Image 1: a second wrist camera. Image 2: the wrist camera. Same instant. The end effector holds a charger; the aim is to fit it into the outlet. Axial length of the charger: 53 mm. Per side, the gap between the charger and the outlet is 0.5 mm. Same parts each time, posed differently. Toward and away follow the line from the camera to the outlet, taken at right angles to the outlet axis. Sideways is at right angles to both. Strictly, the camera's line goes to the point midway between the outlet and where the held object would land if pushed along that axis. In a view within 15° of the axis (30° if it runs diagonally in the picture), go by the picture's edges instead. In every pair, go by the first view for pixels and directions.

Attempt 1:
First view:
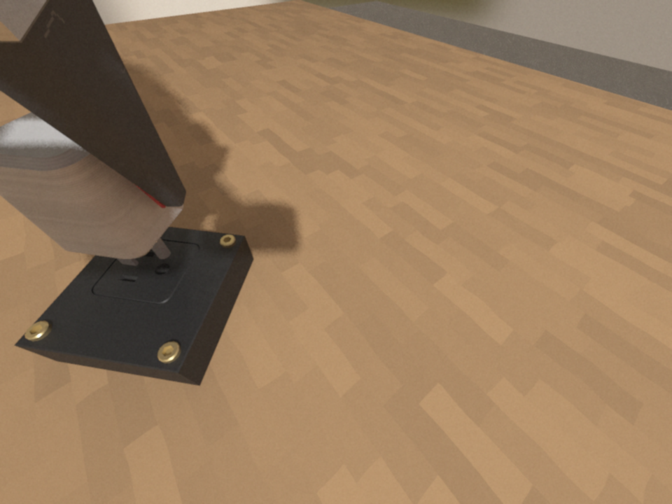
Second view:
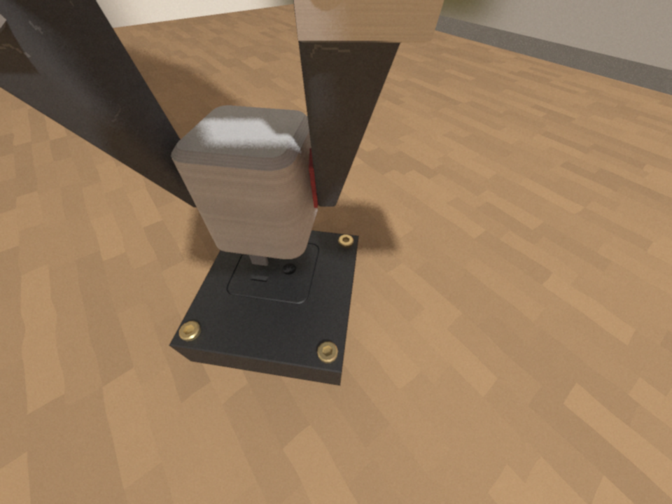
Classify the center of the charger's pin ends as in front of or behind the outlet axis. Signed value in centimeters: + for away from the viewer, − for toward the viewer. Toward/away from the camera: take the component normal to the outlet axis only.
0.29
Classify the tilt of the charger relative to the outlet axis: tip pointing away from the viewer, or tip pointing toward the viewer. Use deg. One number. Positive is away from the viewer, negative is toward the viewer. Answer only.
-1
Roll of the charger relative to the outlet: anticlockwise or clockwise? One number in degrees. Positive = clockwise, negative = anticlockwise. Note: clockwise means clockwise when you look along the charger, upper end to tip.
1

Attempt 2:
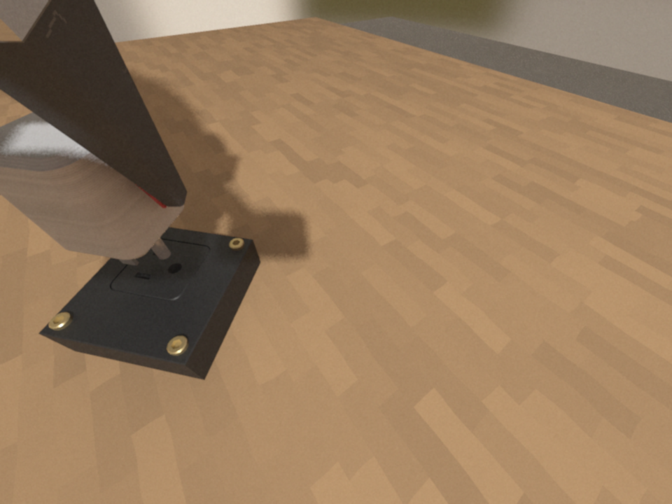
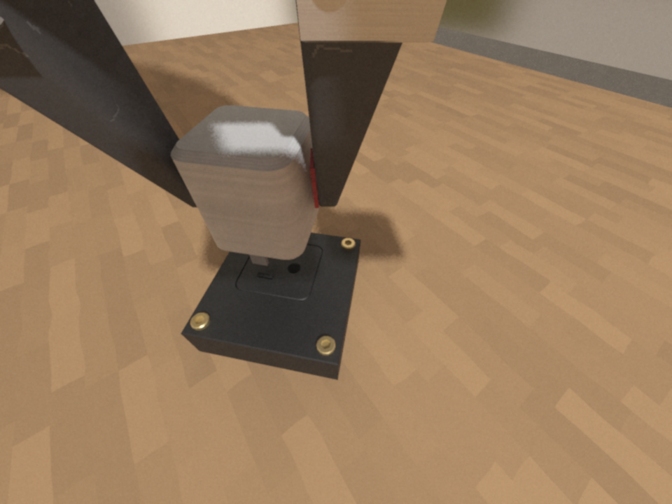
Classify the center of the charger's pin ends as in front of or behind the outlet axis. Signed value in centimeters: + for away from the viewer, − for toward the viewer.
0.00
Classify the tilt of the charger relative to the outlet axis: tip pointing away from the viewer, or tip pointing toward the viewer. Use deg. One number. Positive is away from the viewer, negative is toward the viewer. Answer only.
0
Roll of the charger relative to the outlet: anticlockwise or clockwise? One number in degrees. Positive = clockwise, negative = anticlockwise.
0

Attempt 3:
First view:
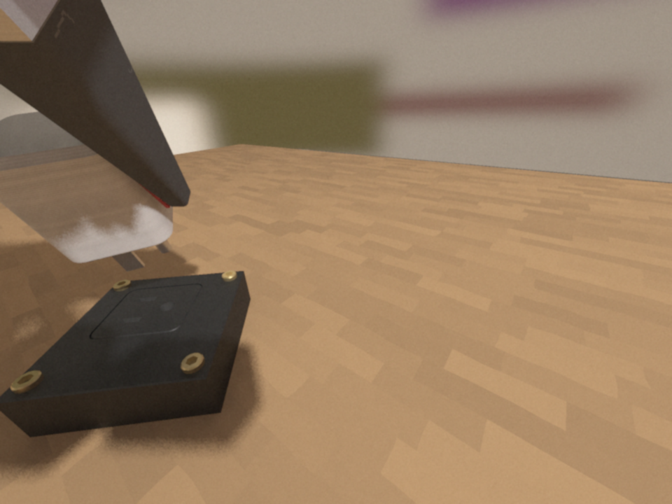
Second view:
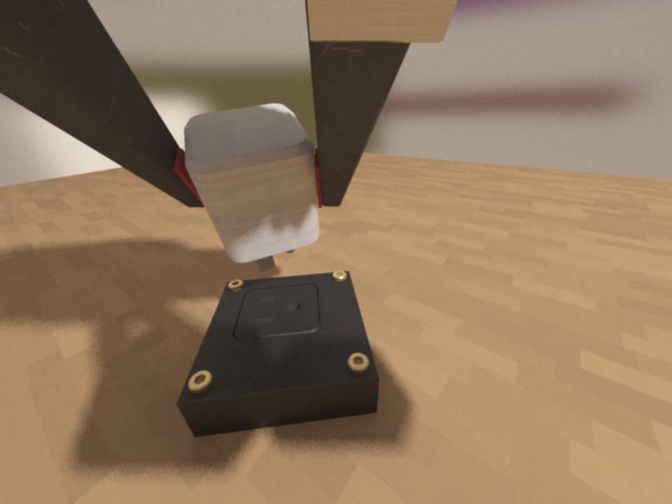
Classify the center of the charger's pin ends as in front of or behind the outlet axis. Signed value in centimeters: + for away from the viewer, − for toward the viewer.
1.00
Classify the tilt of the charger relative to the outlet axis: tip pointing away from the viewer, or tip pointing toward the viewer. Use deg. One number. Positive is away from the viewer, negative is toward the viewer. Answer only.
17
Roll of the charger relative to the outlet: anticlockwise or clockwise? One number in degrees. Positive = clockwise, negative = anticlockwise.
-15
